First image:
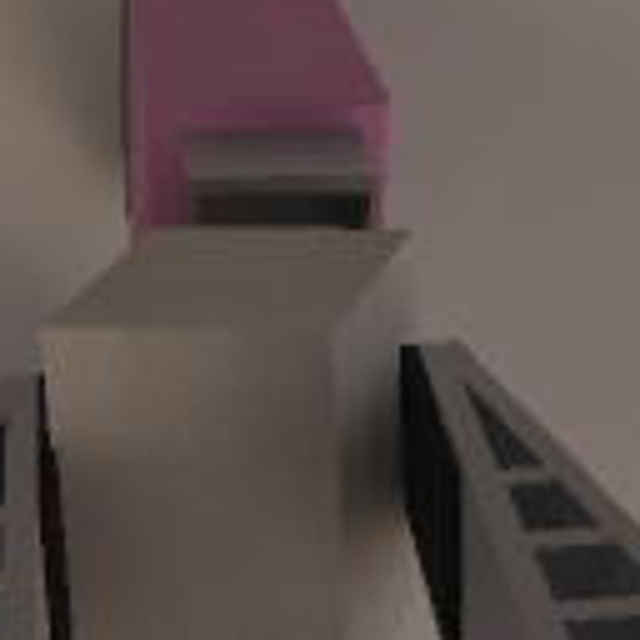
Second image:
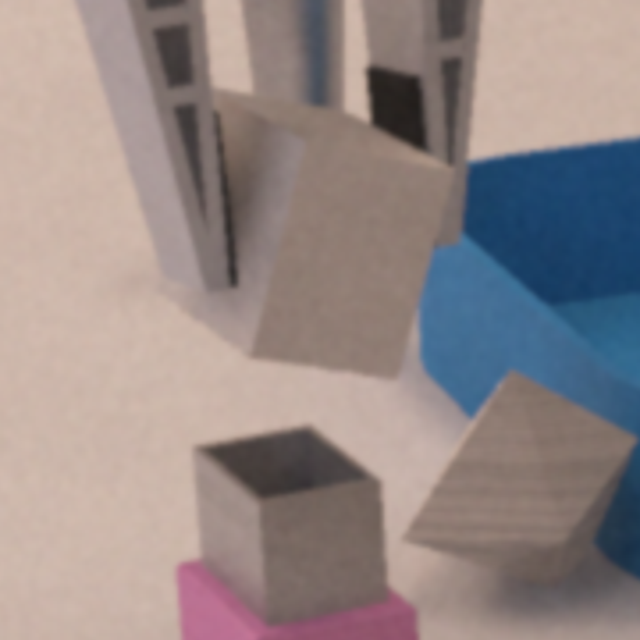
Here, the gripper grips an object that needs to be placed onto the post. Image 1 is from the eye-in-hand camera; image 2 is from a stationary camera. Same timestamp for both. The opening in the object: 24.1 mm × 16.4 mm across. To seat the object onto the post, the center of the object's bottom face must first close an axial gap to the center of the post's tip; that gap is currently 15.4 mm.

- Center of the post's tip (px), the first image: [281, 314]
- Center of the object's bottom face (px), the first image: [291, 402]
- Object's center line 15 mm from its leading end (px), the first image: [239, 470]
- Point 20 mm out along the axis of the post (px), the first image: [304, 398]
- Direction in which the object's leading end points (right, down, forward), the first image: [0.34, -0.34, 0.88]
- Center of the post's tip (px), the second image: [285, 463]
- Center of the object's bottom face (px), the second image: [274, 336]
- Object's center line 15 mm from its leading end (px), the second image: [306, 216]
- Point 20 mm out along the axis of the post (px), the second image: [274, 304]
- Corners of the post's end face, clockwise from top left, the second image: [191, 446], [310, 423], [381, 480], [258, 504]
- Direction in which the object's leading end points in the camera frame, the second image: [-0.26, 0.94, 0.22]
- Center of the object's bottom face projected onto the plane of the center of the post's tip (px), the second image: [283, 457]
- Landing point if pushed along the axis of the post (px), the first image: [274, 337]

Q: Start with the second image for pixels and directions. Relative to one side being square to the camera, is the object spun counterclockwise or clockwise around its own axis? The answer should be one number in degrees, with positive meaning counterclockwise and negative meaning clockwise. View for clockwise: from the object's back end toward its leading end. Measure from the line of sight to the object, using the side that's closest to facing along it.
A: 28

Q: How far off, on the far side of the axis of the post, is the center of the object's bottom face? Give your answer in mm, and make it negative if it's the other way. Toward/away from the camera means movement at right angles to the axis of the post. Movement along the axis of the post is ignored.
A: 2.0

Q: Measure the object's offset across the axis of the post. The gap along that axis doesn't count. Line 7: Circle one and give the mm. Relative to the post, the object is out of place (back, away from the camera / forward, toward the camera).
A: Back, away from the camera, 2.0 mm

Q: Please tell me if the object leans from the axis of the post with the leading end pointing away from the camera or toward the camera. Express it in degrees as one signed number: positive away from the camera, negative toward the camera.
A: -6

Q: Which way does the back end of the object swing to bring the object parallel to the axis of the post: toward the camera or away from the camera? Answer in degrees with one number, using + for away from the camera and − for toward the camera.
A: -6

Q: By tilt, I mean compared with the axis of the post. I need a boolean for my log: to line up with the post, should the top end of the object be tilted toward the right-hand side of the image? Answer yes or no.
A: no

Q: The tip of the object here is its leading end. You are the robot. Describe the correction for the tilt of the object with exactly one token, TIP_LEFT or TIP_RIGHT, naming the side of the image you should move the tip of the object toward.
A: TIP_RIGHT

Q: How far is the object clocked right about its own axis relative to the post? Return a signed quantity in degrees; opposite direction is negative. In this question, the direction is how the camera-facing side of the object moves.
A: 4

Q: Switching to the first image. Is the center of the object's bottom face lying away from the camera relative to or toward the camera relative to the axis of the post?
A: Away

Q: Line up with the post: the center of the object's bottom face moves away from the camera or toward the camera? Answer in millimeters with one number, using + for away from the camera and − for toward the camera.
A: -1.8
